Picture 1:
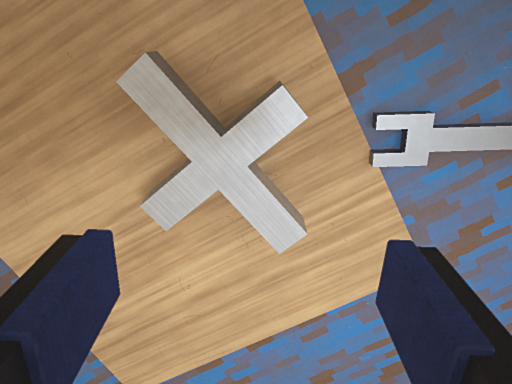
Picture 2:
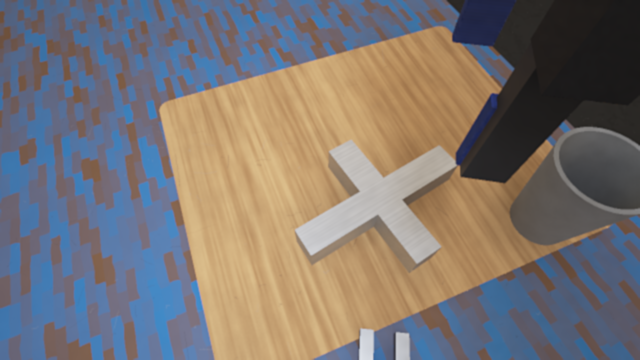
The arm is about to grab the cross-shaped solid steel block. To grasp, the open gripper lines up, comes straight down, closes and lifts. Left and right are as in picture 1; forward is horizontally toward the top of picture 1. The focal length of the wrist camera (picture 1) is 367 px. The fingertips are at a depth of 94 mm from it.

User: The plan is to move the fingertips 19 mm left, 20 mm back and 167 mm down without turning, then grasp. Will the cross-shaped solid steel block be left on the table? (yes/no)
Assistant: no

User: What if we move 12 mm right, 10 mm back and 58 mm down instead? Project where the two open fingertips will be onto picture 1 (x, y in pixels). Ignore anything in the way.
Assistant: (201, 204) and (364, 209)

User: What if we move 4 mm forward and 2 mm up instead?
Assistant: (112, 255) and (385, 264)

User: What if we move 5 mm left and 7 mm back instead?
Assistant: (100, 285) and (356, 294)

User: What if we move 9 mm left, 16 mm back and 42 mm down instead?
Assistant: (138, 237) and (317, 243)
